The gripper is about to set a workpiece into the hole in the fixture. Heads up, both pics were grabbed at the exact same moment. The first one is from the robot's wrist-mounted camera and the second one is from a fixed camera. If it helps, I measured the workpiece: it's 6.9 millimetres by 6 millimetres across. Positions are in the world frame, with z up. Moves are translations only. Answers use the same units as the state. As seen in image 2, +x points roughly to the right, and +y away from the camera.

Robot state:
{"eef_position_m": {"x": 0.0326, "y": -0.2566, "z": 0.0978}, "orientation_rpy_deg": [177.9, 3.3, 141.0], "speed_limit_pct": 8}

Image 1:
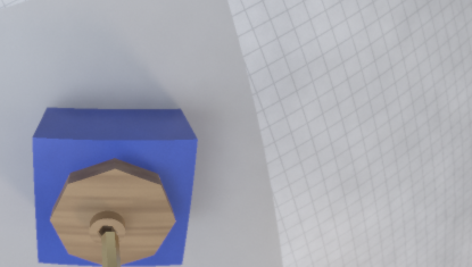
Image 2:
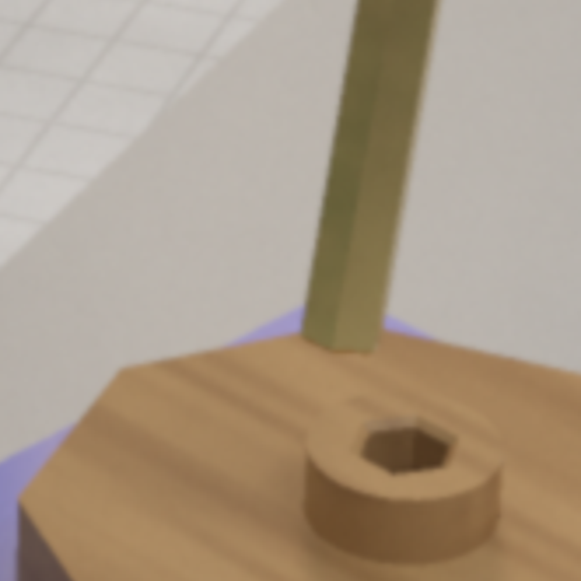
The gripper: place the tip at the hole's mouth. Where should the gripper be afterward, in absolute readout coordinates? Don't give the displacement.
{"x": 0.0380, "y": -0.2514, "z": 0.0854}
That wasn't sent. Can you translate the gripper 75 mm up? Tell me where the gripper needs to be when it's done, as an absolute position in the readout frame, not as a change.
{"x": 0.0326, "y": -0.2566, "z": 0.1728}
